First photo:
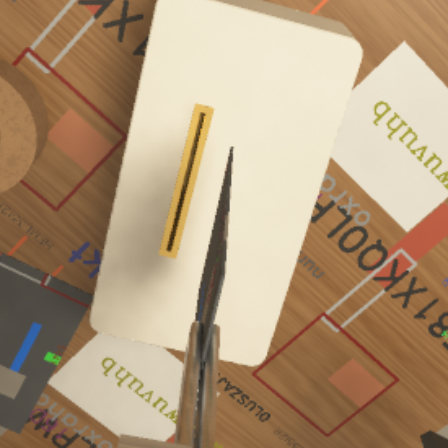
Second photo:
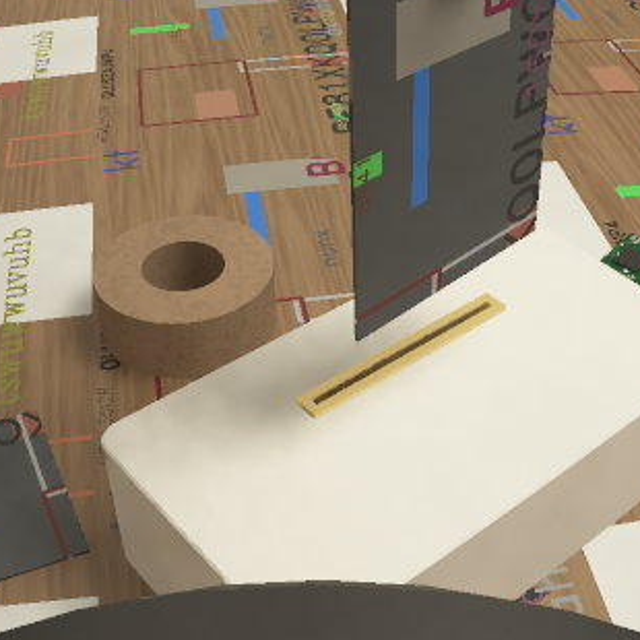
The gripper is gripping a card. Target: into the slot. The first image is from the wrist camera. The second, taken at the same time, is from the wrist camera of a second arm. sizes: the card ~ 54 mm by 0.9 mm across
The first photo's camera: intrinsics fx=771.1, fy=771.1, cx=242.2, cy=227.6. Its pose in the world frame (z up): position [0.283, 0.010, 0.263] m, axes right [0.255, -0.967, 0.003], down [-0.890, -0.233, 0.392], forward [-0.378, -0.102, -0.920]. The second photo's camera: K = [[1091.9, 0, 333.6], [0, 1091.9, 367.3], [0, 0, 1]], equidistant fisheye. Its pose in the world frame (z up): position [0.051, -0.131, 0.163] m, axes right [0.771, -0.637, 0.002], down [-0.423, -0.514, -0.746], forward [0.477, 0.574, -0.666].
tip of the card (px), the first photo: [215, 221]
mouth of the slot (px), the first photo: [185, 184]
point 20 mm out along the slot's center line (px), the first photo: [181, 204]
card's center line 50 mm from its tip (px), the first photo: [207, 297]
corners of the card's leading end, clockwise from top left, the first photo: [229, 150], [232, 150], [202, 287], [199, 286]
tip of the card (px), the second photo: [451, 282]
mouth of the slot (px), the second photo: [407, 349]
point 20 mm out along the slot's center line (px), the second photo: [411, 280]
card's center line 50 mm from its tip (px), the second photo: [460, 68]
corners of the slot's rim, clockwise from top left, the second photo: [314, 398], [484, 302], [489, 305], [319, 402]
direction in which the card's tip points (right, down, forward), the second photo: [0.03, 0.73, 0.68]
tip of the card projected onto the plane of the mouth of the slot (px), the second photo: [442, 377]
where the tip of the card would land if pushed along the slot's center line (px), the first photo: [217, 193]
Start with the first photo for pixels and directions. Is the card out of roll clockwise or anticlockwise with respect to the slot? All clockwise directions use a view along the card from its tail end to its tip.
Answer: anticlockwise
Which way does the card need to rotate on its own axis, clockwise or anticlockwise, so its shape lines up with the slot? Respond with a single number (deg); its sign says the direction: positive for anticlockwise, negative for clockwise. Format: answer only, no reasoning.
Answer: -2
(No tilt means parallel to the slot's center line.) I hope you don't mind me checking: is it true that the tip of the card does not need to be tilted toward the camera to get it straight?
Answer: Yes
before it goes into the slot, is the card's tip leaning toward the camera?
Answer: yes
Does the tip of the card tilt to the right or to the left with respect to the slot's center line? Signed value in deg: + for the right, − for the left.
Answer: 0
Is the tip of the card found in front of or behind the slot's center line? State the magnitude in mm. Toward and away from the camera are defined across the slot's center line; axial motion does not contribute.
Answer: behind, 1.6 mm
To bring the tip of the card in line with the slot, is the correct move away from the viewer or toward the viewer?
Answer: toward
